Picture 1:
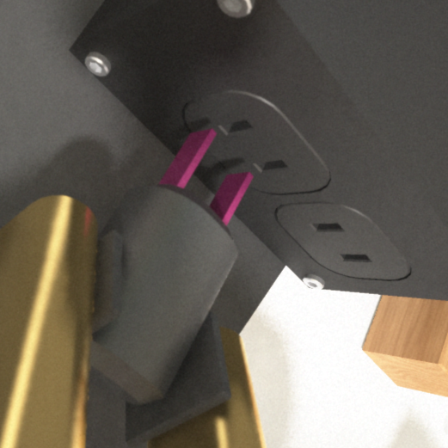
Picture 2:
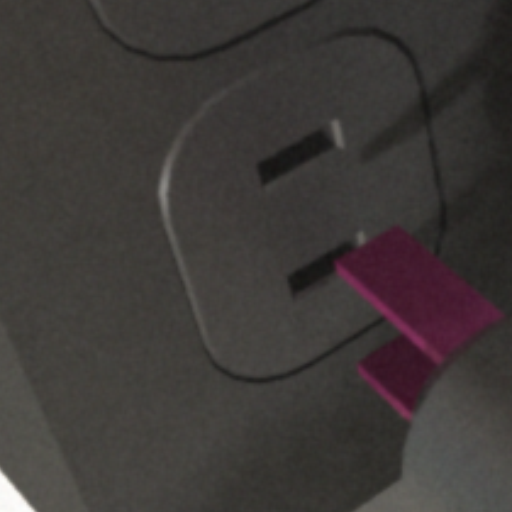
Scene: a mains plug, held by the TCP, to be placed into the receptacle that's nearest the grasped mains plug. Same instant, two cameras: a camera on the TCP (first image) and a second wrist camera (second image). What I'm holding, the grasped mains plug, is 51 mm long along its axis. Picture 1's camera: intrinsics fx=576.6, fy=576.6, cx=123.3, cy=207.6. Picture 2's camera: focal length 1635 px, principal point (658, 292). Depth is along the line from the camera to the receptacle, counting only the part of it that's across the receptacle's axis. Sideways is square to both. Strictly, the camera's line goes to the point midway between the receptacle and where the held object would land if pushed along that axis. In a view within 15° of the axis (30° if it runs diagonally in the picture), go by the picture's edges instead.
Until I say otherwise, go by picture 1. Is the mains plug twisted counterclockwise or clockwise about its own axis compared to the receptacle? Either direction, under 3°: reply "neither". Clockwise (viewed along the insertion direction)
neither

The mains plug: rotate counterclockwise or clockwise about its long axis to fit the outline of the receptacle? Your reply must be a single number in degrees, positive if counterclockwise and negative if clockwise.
0

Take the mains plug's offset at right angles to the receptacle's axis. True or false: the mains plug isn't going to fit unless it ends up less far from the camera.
False

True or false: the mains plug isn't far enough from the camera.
True

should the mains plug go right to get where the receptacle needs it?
yes

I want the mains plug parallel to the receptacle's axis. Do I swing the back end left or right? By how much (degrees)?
right, 2°

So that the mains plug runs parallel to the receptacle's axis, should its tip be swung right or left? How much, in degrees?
left, 2°

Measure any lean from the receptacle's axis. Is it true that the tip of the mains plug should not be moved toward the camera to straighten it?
No

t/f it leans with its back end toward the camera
true
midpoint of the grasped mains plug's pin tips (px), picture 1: (222, 153)
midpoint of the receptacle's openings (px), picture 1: (254, 147)
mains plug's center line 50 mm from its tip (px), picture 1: (94, 372)
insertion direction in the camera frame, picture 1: [0.47, -0.80, 0.36]
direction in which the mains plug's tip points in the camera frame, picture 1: [0.50, -0.77, 0.39]
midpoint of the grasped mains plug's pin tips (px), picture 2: (375, 298)
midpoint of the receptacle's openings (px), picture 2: (315, 213)
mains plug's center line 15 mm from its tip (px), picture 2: (484, 396)
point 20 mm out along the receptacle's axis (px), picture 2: (460, 332)
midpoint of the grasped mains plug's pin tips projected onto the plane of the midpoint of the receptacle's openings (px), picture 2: (331, 262)
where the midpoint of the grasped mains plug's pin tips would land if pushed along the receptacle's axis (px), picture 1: (235, 129)
